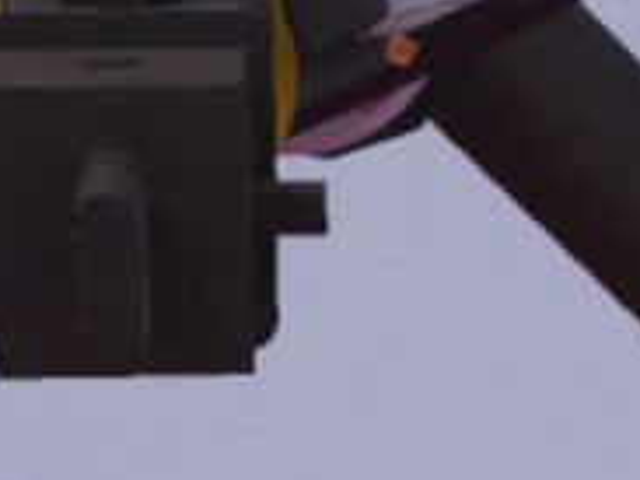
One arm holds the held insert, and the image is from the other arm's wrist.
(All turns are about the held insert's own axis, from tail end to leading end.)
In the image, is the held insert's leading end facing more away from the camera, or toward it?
Toward
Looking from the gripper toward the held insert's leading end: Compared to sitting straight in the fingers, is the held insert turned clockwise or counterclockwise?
Counterclockwise
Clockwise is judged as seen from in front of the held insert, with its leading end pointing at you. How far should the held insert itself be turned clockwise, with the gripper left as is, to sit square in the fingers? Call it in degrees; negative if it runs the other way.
-25
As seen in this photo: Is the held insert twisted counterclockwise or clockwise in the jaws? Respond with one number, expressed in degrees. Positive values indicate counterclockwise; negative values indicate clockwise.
-25
